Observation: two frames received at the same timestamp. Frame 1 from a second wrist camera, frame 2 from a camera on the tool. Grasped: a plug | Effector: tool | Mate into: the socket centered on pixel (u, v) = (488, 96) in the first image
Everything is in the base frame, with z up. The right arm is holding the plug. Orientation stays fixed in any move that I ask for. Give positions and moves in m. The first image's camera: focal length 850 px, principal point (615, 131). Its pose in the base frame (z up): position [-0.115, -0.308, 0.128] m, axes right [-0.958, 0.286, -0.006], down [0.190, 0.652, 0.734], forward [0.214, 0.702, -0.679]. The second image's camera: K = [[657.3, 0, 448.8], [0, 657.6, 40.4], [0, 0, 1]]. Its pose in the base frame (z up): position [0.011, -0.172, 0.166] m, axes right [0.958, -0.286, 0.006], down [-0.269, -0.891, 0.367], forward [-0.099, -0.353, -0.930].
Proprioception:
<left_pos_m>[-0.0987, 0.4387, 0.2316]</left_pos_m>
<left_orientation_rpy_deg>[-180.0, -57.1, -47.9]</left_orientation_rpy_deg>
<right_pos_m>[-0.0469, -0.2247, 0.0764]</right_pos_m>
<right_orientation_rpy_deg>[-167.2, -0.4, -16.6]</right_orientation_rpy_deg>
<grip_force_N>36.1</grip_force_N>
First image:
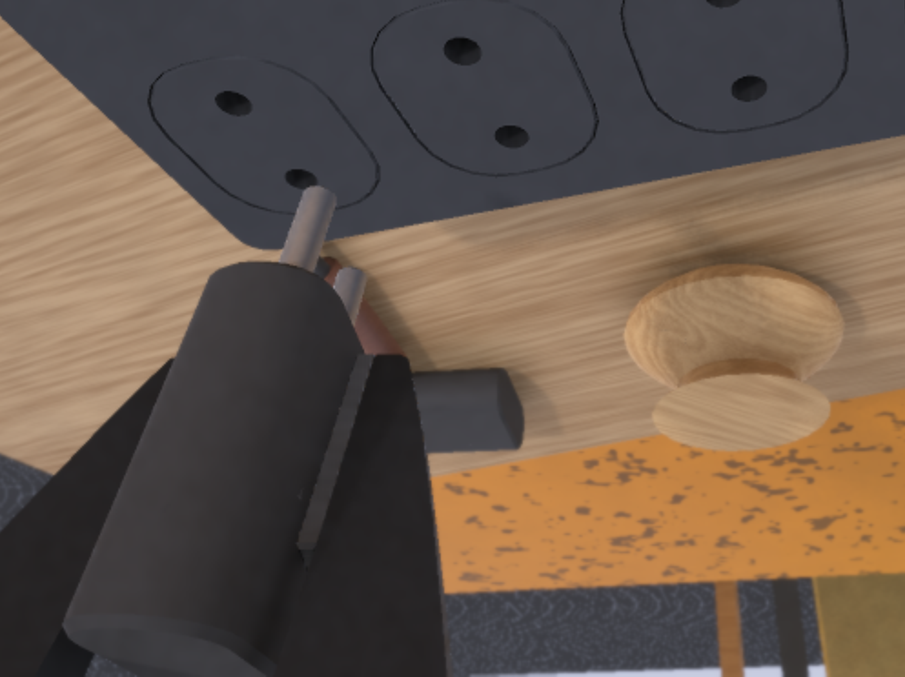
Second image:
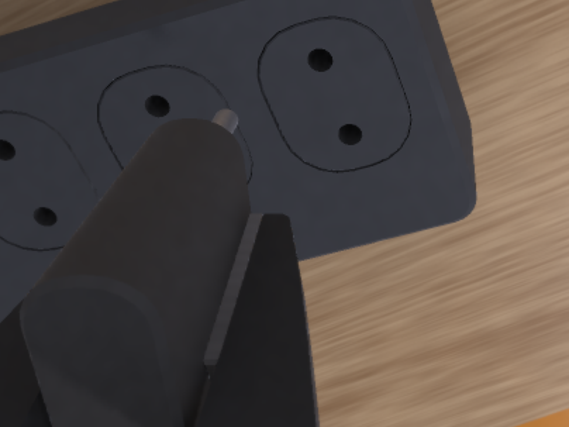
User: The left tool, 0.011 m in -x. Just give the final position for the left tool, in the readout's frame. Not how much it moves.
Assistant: [-0.1097, 0.4387, 0.2316]
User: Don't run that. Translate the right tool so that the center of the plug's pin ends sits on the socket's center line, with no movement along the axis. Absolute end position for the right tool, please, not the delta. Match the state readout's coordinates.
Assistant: [-0.0683, -0.2263, 0.0764]
